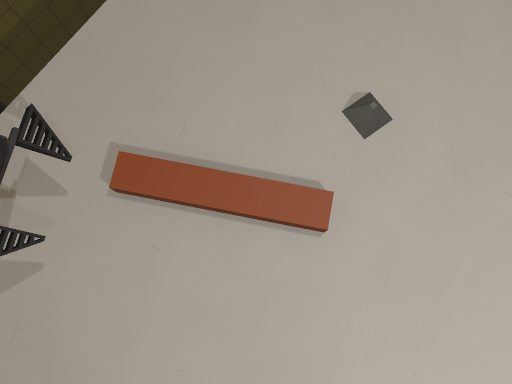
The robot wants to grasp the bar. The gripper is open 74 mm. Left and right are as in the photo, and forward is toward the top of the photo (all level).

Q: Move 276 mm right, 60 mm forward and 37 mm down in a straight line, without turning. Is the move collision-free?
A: Yes.
